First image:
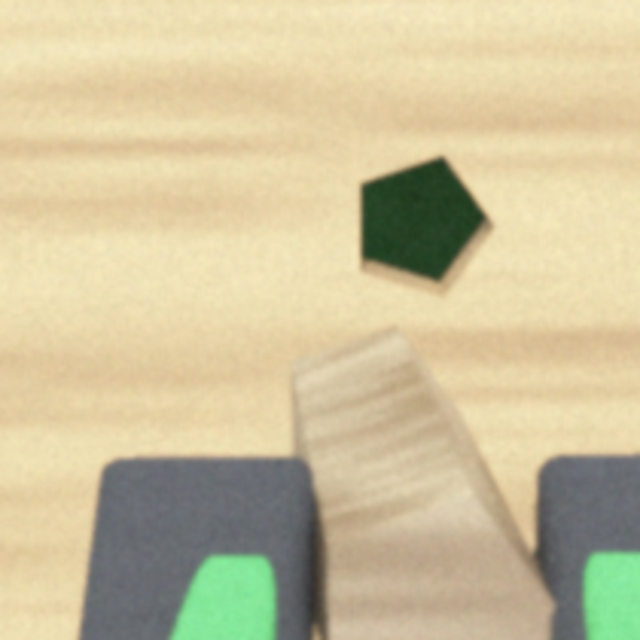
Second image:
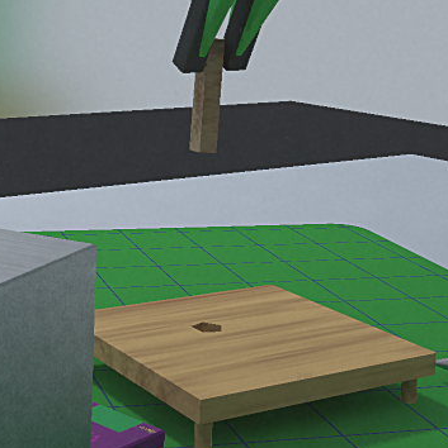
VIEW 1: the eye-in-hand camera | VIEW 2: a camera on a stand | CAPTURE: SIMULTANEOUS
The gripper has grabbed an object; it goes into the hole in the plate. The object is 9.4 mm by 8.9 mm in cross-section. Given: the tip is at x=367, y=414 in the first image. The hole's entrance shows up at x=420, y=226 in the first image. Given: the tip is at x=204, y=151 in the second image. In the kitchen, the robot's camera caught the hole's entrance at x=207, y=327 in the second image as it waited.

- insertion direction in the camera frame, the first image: [-0.03, -0.03, 1.00]
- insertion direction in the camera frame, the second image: [-0.03, 1.00, 0.07]

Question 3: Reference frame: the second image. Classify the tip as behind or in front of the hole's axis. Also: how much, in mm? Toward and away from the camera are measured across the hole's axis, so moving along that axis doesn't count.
4.2 mm in front

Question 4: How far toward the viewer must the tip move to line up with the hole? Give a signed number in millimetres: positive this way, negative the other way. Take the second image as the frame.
-4.2

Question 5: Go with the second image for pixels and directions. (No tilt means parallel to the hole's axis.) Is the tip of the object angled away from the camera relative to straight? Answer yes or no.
no

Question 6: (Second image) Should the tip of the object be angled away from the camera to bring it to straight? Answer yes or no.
yes
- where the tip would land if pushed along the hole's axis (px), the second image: x=197, y=330

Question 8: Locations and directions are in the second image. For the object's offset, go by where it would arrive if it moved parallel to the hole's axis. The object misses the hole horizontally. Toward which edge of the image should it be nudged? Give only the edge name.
right

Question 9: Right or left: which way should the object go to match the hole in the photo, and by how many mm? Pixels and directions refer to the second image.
Right, 3.3 mm

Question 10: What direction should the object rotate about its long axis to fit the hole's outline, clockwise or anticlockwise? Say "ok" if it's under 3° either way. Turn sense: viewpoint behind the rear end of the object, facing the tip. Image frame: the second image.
ok
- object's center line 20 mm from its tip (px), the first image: x=397, y=507
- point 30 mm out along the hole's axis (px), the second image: x=211, y=241
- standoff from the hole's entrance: 61.5 mm
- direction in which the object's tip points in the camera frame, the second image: [-0.07, 1.00, 0.05]
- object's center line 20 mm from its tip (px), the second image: x=208, y=91
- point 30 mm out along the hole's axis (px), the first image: x=438, y=290

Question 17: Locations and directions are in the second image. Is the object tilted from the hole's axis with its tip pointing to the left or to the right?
left
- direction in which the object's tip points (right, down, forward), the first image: [-0.08, -0.03, 1.00]
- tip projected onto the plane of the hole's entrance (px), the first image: x=353, y=246

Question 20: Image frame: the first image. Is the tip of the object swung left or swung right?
It's swung left.
